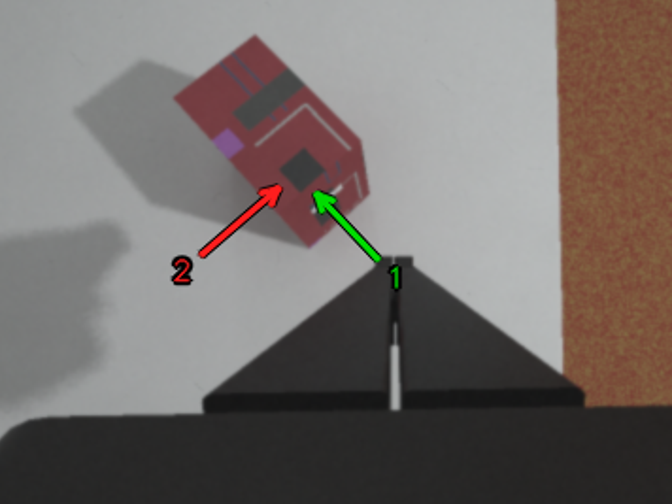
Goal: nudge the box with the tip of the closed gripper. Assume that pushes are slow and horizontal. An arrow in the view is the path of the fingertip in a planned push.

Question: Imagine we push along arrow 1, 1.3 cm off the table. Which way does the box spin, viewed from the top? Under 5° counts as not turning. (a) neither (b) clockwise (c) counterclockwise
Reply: a
